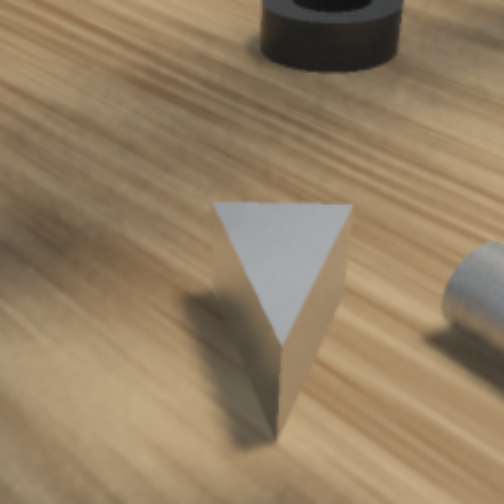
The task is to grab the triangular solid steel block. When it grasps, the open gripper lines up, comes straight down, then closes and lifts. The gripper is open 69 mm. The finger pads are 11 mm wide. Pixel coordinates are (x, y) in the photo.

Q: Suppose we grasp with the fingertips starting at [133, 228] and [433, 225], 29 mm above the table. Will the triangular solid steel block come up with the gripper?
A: No.
